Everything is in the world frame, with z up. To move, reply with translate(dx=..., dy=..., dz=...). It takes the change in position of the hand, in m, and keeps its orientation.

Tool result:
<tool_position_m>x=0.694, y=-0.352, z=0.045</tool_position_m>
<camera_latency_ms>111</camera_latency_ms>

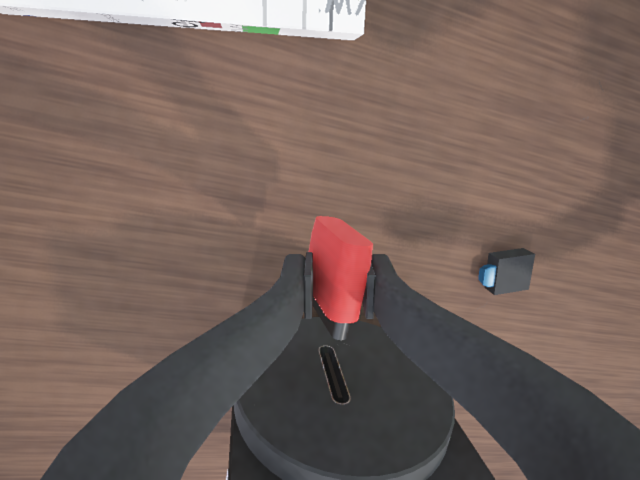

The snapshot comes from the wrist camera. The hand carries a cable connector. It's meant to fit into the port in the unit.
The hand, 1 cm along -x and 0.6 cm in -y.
translate(dx=-0.010, dy=-0.006, dz=0.000)
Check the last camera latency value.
111 ms
